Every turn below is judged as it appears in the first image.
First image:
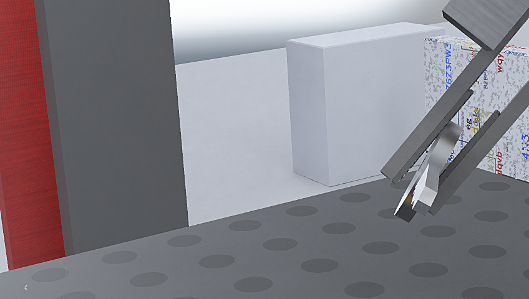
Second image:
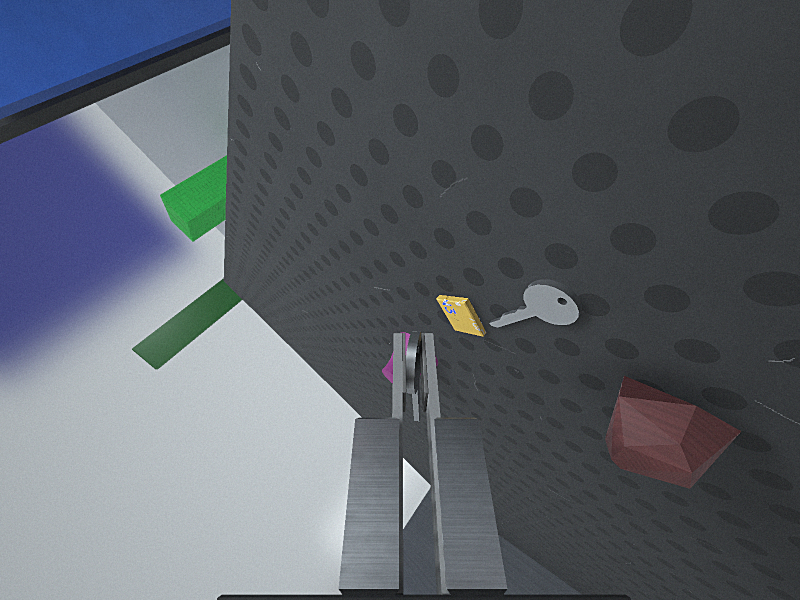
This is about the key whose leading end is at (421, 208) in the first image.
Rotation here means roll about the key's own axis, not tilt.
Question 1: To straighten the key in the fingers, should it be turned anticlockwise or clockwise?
clockwise
